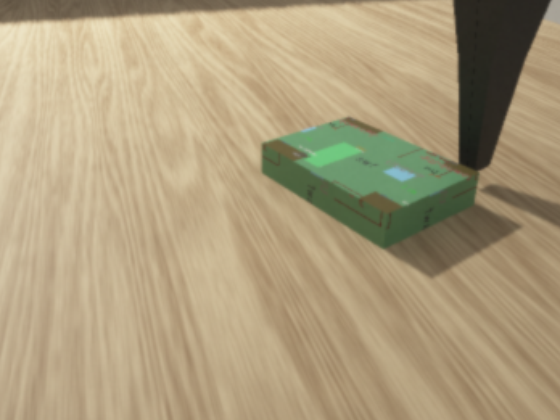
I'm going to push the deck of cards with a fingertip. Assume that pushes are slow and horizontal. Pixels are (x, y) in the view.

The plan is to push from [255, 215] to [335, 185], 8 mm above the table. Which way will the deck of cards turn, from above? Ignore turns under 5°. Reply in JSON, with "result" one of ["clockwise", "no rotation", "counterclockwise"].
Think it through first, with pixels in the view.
In the view, it goes mostly right.
The center of mass is at [363, 172].
The push's line passes through the center of mass.
Pushing right, through the center of mass, slides it with almost no turn.
Answer: {"result": "no rotation"}
